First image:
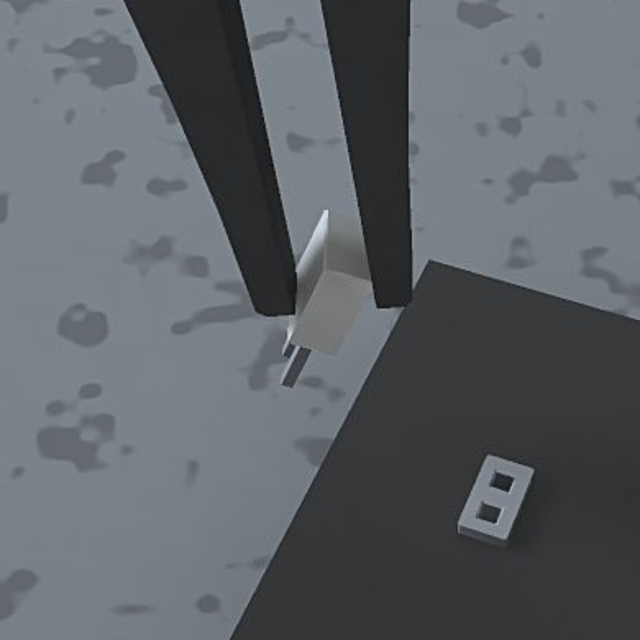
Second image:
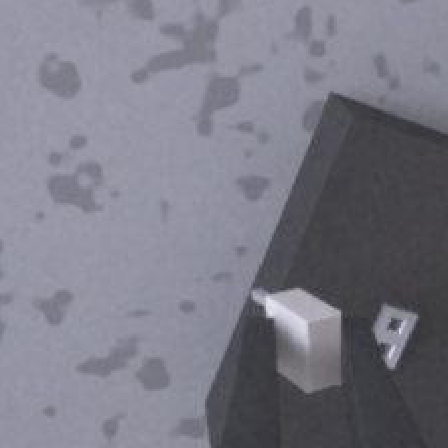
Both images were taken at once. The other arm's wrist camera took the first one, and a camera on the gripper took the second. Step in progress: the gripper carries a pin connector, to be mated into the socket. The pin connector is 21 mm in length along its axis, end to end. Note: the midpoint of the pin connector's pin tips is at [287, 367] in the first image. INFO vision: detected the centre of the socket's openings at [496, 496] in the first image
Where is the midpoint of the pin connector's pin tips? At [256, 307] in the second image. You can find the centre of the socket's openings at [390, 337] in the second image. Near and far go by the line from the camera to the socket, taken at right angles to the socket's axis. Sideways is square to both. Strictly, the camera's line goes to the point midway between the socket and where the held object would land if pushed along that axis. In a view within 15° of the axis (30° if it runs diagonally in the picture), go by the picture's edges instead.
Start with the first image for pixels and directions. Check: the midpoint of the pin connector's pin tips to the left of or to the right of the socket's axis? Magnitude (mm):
Left, 26.4 mm
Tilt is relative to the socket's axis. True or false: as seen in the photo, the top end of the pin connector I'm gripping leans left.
False
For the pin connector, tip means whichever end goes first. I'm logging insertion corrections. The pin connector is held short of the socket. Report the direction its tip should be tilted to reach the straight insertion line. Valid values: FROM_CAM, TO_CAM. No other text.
FROM_CAM
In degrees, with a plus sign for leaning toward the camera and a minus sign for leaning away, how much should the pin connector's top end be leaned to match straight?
+6°
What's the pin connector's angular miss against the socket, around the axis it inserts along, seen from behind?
21 degrees counterclockwise
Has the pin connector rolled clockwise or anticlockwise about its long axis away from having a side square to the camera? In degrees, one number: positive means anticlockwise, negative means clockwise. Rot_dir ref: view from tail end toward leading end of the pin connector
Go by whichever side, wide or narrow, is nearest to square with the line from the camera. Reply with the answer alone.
17
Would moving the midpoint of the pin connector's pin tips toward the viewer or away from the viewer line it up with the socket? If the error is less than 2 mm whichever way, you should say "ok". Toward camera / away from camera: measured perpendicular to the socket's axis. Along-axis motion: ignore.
Toward
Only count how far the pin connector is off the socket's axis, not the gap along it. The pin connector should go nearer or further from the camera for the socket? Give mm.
Nearer, 11.9 mm.
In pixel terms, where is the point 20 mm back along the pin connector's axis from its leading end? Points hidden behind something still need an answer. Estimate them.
[344, 253]
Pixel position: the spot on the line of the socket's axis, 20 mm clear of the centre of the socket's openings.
[506, 392]
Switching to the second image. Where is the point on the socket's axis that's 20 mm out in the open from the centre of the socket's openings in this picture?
[423, 396]
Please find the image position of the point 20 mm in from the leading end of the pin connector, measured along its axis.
[319, 349]
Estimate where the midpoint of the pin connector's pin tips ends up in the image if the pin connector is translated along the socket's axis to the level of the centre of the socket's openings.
[250, 283]
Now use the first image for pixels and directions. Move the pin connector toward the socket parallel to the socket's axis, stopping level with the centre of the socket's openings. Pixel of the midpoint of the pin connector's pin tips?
[289, 416]
